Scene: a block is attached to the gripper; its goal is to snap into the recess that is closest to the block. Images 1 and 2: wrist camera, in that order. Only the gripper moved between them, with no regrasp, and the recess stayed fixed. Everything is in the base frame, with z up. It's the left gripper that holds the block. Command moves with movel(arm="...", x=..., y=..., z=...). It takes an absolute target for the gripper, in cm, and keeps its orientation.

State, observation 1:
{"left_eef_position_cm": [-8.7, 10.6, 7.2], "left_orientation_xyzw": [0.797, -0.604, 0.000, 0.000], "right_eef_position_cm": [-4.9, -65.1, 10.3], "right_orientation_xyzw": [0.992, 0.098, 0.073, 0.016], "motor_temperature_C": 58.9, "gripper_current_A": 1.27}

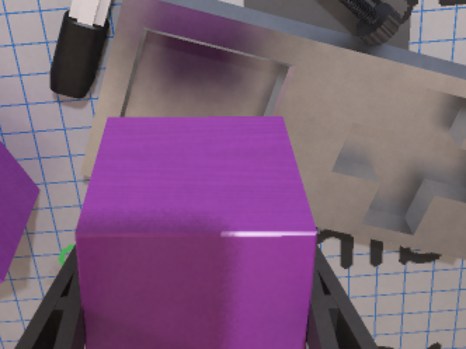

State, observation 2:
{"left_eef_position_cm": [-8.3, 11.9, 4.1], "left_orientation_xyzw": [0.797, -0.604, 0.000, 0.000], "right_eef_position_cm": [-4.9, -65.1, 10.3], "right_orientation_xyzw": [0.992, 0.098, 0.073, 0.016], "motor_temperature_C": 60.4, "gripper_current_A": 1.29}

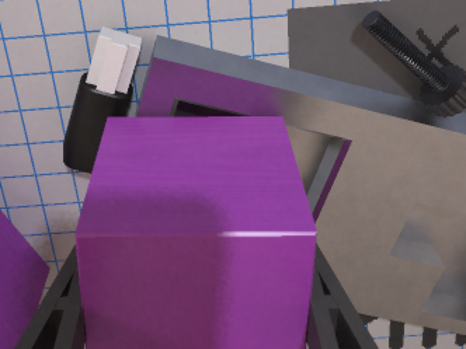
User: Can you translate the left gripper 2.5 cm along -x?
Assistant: movel(arm="left", x=-10.8, y=11.9, z=4.1)
